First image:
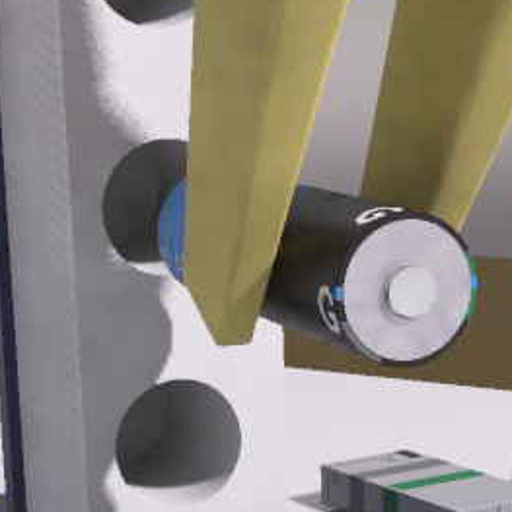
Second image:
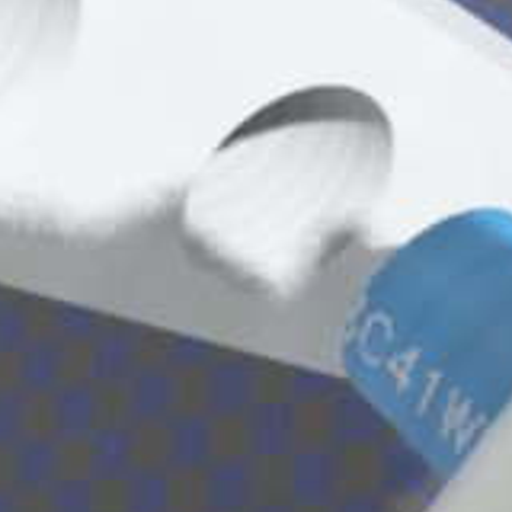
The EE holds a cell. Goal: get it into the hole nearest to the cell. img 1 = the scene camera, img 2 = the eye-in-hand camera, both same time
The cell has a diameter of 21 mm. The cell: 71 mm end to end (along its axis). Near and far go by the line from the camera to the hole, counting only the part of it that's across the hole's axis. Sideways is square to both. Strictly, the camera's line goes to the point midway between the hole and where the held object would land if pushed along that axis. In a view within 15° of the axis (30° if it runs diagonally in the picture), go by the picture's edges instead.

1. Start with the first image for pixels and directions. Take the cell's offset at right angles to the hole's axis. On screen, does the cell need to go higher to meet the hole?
Yes
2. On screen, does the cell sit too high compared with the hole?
No
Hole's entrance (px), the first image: (168, 207)
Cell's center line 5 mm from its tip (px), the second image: (472, 335)
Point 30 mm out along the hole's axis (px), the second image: (494, 383)
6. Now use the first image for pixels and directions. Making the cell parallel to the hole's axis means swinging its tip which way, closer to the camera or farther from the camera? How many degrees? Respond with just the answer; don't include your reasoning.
Closer, 1 degree
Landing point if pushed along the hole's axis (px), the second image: (314, 186)
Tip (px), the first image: (218, 231)
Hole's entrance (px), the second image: (292, 192)
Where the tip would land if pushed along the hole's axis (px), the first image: (176, 218)
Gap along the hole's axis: 19.0 mm
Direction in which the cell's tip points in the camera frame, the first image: [-0.45, -0.23, 0.86]
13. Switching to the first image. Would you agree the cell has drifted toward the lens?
No
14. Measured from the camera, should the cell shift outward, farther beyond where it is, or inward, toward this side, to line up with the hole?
Inward
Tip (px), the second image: (438, 302)
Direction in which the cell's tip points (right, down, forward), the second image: [-0.67, -0.60, 0.44]
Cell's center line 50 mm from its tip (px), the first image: (346, 271)
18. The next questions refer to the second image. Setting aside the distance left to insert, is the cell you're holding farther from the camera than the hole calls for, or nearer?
Farther
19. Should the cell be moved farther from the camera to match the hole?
No
